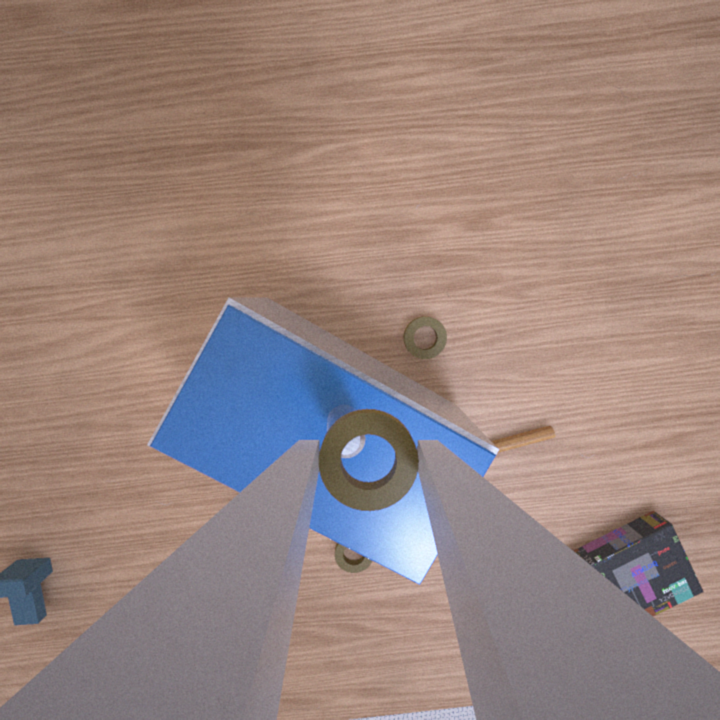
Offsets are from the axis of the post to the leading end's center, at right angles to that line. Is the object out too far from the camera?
No
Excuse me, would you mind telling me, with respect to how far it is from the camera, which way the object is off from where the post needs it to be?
Too near the camera
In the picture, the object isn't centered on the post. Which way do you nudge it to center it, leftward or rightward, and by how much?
Leftward, 6 mm
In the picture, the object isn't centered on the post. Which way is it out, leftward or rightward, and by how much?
Rightward, 6 mm
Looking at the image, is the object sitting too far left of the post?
No
